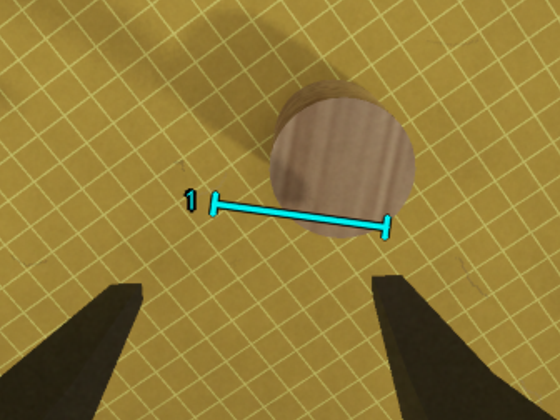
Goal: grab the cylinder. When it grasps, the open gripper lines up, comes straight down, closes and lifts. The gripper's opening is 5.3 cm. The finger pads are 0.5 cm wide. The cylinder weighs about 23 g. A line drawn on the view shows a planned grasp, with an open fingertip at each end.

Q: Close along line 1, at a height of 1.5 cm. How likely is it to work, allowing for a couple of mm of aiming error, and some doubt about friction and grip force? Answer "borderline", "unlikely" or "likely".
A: unlikely
